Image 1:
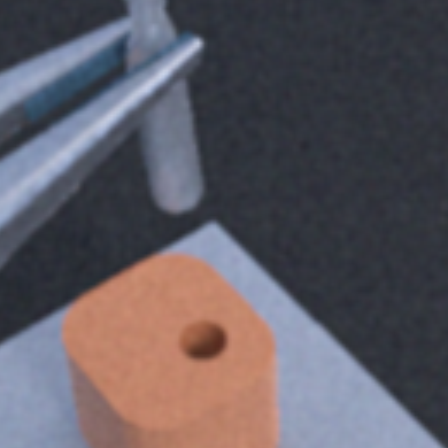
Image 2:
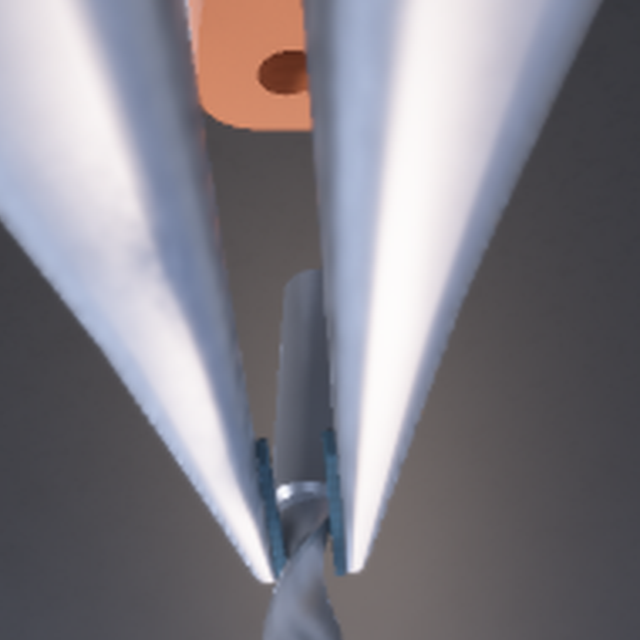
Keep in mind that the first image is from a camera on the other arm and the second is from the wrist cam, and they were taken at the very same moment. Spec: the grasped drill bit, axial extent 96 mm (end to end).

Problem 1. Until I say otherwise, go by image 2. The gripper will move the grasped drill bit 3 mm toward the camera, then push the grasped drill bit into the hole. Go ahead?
No. That move goes the wrong way. Swing the grasped drill bit's back end 7 deg right and 10 deg away from the camera, pivoting on its leading end. Move the grasped drill bit 3 mm away from the camera. Then push it straight in.
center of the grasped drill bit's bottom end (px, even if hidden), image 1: (177, 192)
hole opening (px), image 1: (203, 340)
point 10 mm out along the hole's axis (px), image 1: (200, 312)
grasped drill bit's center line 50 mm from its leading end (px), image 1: (150, 46)
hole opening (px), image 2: (289, 73)
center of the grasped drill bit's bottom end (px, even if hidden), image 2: (318, 289)
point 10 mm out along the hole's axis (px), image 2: (294, 112)
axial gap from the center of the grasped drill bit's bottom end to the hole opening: 52 mm
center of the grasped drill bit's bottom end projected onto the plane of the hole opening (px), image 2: (286, 59)
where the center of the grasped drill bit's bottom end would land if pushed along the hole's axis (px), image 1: (192, 350)

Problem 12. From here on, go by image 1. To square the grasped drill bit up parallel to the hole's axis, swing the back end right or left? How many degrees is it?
right, 3 deg

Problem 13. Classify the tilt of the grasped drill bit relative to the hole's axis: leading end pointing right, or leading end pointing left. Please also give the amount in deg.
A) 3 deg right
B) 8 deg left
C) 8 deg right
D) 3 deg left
A
